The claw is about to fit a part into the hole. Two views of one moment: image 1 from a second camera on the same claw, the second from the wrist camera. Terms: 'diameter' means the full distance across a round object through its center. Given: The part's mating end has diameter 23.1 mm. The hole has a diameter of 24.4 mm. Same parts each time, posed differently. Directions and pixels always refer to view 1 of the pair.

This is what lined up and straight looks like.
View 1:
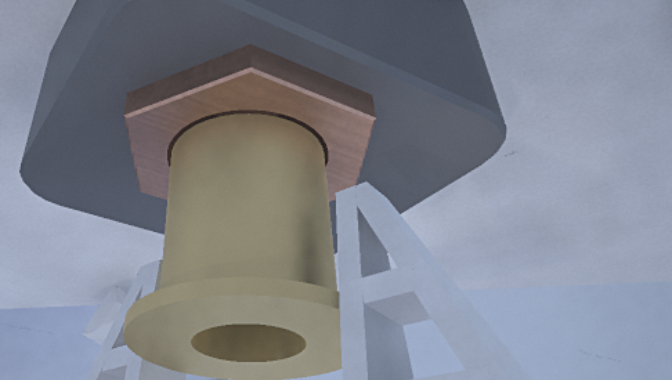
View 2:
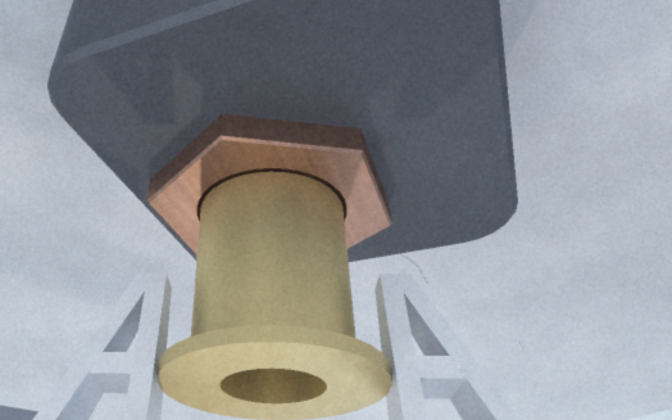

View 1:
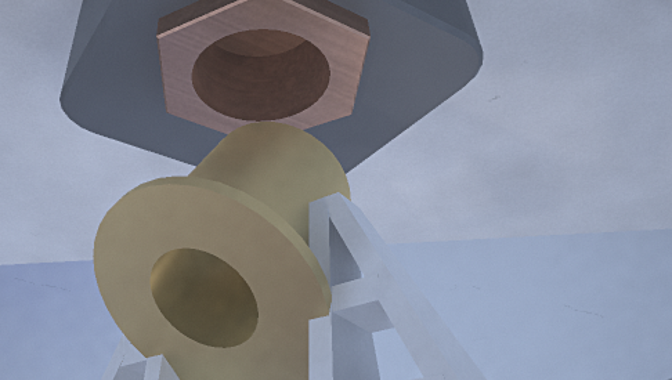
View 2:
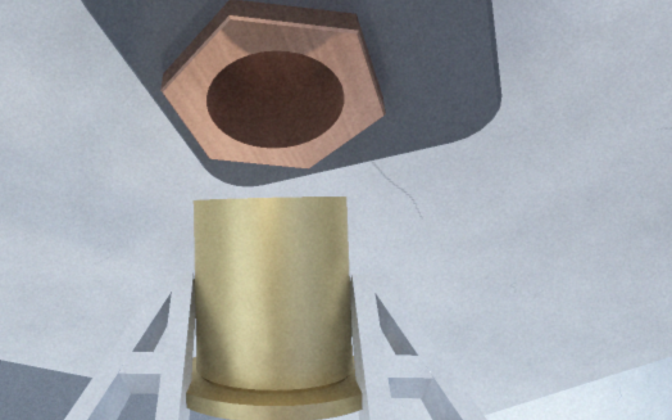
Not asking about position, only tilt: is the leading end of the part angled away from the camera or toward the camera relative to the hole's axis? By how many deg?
Away, 28 degrees
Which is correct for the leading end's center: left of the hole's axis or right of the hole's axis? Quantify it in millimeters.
Right, 2.2 mm
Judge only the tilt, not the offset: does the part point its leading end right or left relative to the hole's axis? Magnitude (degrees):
Right, 20 degrees
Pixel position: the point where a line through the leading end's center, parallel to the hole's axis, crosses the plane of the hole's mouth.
(272,82)
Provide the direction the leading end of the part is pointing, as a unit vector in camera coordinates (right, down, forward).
[0.42, -0.38, 0.82]
